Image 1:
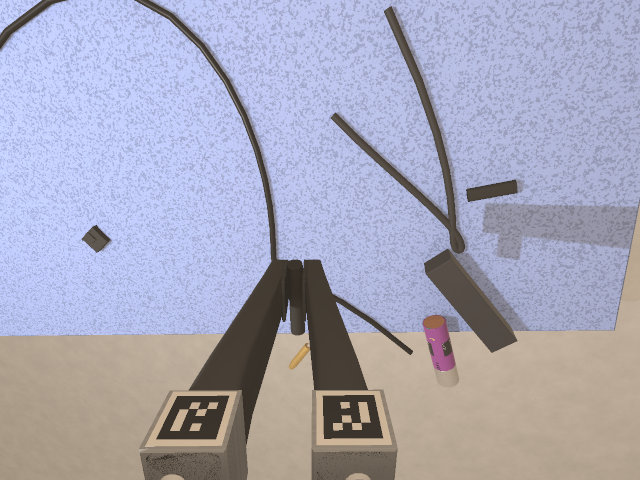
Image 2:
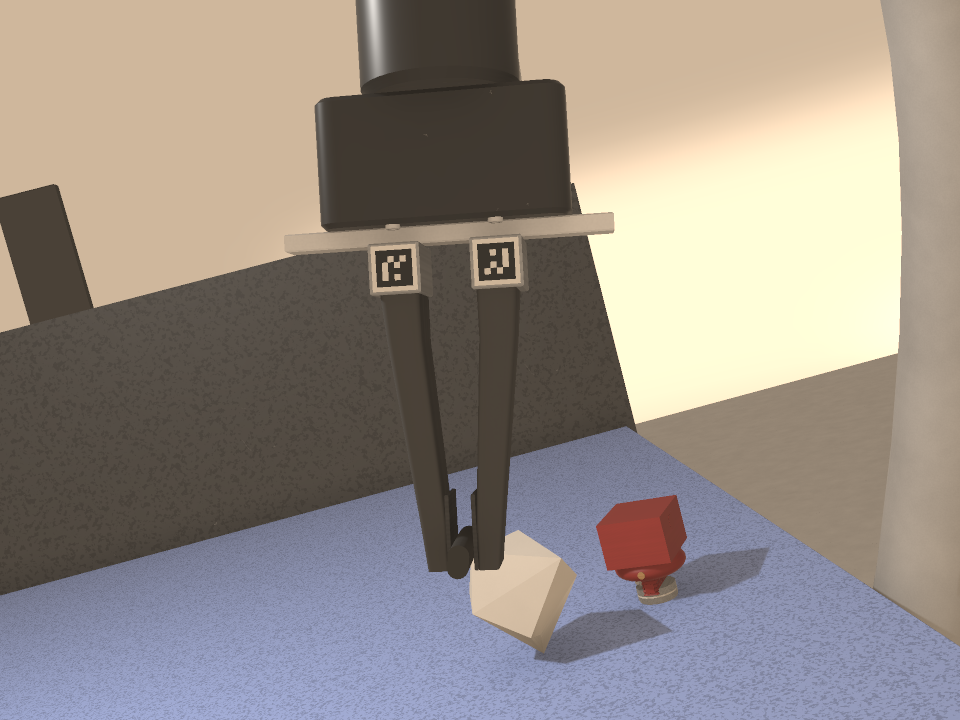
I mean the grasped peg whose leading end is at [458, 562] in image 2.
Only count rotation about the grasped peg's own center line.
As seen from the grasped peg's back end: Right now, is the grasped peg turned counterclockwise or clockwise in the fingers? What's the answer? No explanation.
counterclockwise

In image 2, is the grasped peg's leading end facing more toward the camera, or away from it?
toward
